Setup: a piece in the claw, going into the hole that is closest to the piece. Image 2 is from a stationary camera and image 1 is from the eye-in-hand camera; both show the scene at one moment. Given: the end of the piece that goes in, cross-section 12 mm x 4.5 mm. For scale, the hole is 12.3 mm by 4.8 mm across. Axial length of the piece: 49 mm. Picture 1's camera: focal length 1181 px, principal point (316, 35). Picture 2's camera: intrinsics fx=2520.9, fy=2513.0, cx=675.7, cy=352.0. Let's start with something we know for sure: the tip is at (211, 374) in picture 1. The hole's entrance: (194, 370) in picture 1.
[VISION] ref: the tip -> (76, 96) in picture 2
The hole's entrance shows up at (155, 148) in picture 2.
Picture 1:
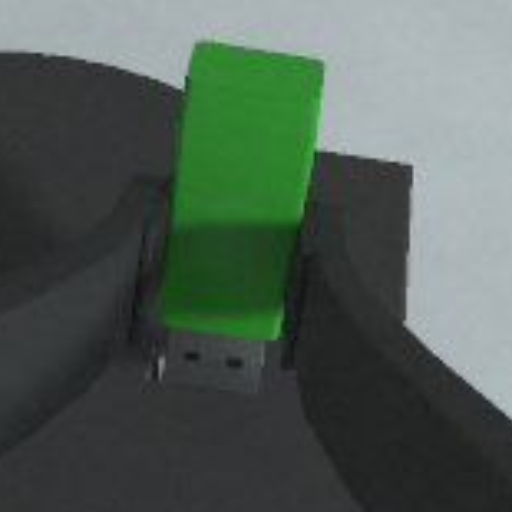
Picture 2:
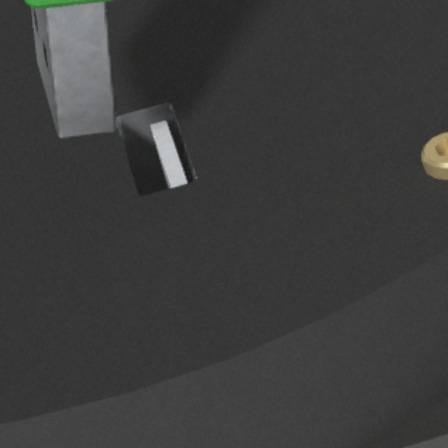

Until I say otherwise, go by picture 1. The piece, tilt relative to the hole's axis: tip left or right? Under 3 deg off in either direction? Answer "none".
none
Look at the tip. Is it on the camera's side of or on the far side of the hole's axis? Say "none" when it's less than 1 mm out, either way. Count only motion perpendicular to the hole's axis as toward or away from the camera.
camera's side
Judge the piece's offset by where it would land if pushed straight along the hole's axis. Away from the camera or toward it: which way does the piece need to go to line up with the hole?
away
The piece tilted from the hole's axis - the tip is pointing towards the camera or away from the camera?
towards
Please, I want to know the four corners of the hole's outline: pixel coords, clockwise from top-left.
(152, 347), (242, 361), (237, 393), (145, 379)
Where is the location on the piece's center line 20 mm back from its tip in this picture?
(227, 265)
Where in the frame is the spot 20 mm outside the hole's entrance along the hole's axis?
(203, 288)
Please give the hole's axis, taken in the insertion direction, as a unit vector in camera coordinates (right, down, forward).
[-0.13, 0.70, 0.71]
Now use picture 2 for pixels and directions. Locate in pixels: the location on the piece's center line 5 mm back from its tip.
(71, 41)
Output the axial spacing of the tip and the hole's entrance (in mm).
8.2
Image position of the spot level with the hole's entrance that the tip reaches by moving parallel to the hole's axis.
(102, 180)
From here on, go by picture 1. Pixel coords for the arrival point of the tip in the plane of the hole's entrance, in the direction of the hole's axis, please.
(207, 405)
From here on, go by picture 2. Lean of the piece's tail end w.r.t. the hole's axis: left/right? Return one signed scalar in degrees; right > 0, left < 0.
10
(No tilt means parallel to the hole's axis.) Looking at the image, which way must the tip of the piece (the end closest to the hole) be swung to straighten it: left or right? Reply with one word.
right
